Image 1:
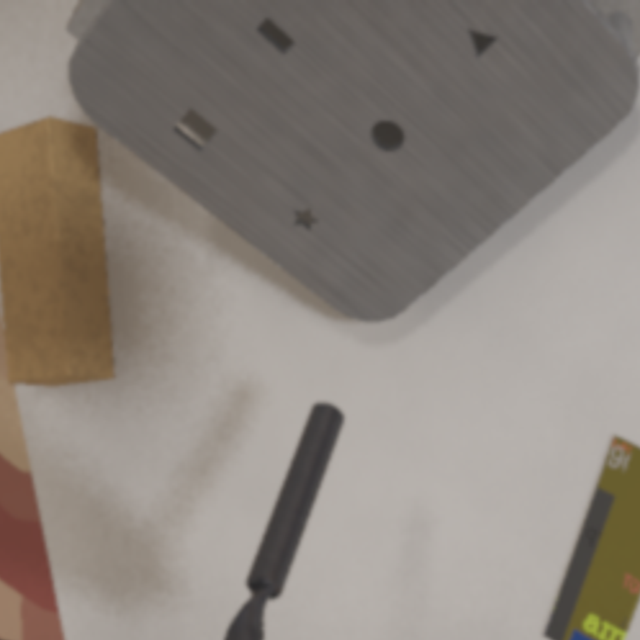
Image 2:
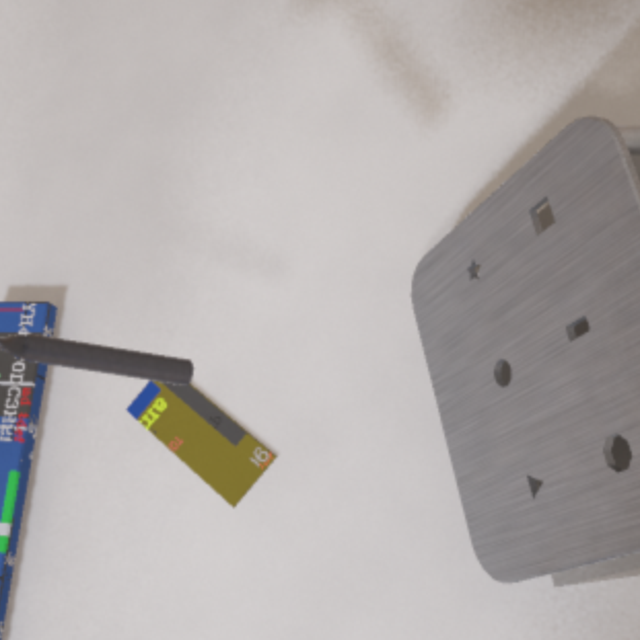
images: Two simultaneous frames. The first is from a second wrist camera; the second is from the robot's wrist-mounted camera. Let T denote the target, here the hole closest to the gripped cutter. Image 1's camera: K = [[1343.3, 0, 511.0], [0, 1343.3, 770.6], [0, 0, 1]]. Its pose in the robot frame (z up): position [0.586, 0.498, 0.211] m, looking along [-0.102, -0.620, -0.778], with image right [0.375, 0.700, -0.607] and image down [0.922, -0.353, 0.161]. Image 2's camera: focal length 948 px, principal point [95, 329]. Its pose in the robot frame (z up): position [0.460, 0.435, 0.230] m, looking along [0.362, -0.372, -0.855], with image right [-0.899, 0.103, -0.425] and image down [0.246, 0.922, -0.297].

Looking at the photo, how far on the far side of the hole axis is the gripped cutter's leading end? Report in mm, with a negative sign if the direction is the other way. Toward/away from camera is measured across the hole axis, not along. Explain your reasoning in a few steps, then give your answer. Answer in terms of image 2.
Image 2: leading end at [190, 373], hole at [502, 373]
Image 1: leading end at [328, 412], hole at [387, 136]
Let g be the gap along the axis, d the offset away from image 2's camera, and s the offset downward in image 2
s ≈ -2.2 mm
In image 2 it looks 53.3 mm out along the axis: 0.81 g + 0.58 d = 53.3
In image 1 it looks -1.2 mm across the axis (right is positive): 0.65 d + 0.76 s = -1.2
Solving: g = 65.3 mm, d = 0.7 mm
Final answer: 0.7

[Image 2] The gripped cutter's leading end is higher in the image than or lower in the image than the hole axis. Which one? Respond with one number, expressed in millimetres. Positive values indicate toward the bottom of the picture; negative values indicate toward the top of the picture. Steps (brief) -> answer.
Leading end at [190, 373], hole at [502, 373]
Gap along the axis ≈ 64.9 mm
Pushed straight in, it lands at [499, 362]
Its miss has a component of 10.8 px toward the top of the picture
Scale that way ≈ 5.0 px/mm
Offset = 10.8 / 5.0 = 2.2 mm
Final answer: -2.2

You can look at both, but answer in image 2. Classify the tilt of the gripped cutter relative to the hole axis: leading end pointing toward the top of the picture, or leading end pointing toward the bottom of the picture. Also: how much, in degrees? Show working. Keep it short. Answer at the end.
Leading end at [190, 373]
30 mm back along its center line: [31, 347]
If it were straight, that would be at [30, 378]
The difference has a component of 30.7 px toward the top of the picture
At about 5.56 px/mm, that's 30.7 / 5.56 = 5.5 mm
Its tail end leans asin(5.5 / 30) = 11° that way, so its leading end points toward the bottom of the picture
Final answer: Down, 11°
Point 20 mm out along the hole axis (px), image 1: [374, 209]
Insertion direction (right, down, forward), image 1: [0.06, -0.84, 0.54]
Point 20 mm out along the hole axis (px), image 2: [411, 376]
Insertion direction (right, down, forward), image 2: [0.98, -0.02, 0.21]
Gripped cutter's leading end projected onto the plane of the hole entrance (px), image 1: [379, 145]
